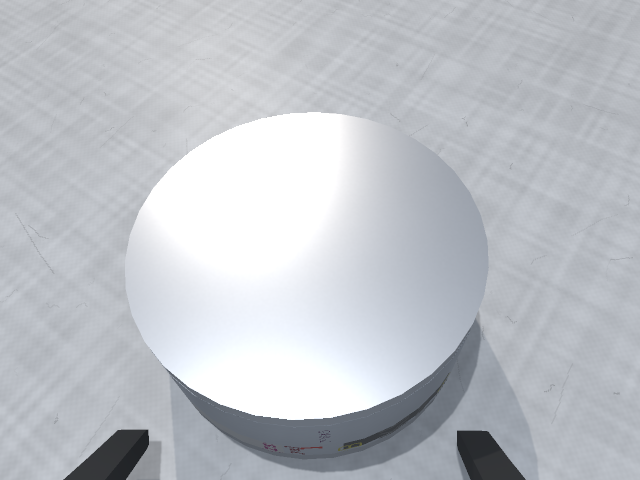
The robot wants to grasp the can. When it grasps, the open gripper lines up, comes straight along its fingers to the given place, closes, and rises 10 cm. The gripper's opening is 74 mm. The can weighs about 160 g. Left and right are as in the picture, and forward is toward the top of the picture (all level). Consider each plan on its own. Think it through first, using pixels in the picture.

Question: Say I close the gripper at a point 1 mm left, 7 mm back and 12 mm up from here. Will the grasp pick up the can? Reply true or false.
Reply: Open fingertips: (122, 454) and (468, 456)
Their height above the table: 20 mm
Way in: clear.
Between the pads: nothing. They close 2 mm to the side of it.
Answer: false

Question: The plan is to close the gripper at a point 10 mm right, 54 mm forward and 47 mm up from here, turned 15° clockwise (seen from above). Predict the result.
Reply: Open fingertips: (182, 104) and (504, 160)
Their height above the table: 54 mm
Way in: clear.
Between the pads: nothing. They close 23 mm short of it.
Answer: The fingers miss it, and close on air.
